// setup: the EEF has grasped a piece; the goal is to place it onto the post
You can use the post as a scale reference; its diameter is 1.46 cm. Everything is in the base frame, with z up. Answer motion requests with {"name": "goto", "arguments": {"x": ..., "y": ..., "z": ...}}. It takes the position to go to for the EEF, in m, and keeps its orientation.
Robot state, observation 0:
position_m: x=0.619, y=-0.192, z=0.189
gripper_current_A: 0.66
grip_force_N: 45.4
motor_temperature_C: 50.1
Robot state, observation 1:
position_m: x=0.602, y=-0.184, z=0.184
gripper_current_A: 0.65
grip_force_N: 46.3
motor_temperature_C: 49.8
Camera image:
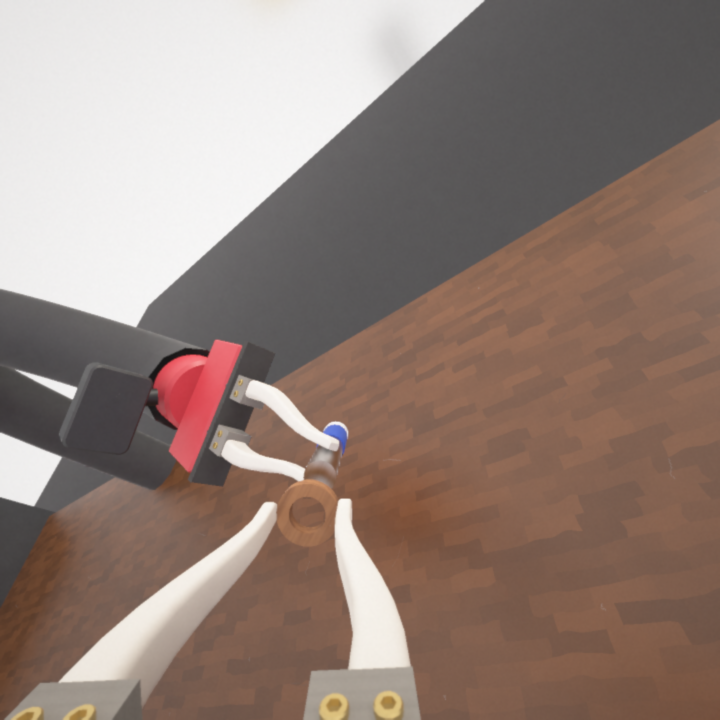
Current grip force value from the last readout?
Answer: 46.3 N
